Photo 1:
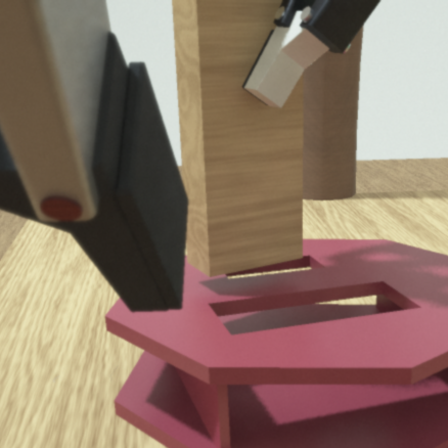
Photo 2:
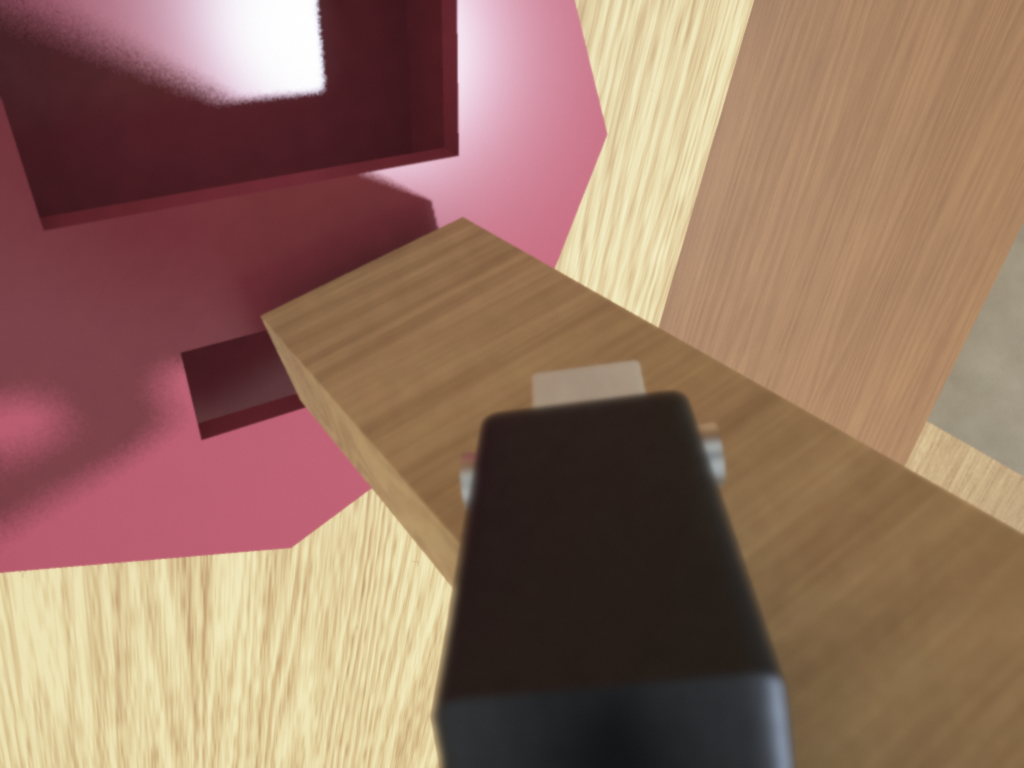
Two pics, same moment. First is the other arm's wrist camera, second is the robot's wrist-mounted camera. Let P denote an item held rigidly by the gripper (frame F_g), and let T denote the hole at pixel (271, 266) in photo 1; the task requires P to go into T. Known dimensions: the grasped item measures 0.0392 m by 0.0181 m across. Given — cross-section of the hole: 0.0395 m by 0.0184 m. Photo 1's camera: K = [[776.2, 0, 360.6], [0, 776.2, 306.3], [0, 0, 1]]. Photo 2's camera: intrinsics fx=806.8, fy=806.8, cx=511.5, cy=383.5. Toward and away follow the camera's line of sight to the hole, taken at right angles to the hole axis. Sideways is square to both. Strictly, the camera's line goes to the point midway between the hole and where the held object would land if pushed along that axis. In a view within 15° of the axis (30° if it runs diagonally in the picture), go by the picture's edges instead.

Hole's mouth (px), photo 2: (301, 366)
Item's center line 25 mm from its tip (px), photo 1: (244, 195)
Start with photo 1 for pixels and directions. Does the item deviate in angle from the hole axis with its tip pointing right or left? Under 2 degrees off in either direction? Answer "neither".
neither
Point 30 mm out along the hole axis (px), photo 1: (269, 192)
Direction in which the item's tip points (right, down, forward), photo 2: [-0.55, -0.43, 0.71]
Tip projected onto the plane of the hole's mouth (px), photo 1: (246, 278)
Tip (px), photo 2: (382, 307)
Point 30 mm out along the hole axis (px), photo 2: (371, 455)
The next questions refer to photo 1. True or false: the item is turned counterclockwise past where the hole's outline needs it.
True
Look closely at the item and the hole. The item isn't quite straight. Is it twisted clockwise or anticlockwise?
anticlockwise
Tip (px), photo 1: (246, 260)
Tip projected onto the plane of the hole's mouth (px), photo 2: (364, 290)
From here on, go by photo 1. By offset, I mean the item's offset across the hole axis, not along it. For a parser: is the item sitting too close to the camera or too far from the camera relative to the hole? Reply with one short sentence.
It is too close to the camera.
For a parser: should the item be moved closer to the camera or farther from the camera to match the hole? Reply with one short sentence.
It should be moved farther from the camera.
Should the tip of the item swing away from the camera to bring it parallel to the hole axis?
No
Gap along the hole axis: 7.4 mm
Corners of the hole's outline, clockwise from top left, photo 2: (180, 352), (396, 296), (401, 377), (201, 440)
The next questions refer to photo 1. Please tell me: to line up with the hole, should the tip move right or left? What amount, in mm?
Right, 9.6 mm
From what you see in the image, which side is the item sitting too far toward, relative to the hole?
The left
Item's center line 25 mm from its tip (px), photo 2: (452, 367)
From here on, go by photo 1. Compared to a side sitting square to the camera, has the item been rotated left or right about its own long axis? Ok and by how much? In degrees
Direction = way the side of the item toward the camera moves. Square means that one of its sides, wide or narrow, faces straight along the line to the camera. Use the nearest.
Right, 28.7 degrees
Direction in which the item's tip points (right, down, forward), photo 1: [-0.03, 0.92, 0.39]
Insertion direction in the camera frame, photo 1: [-0.01, 0.94, 0.34]
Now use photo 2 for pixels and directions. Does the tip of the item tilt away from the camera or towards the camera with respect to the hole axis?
Away
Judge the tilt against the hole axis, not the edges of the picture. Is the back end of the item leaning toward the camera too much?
Yes
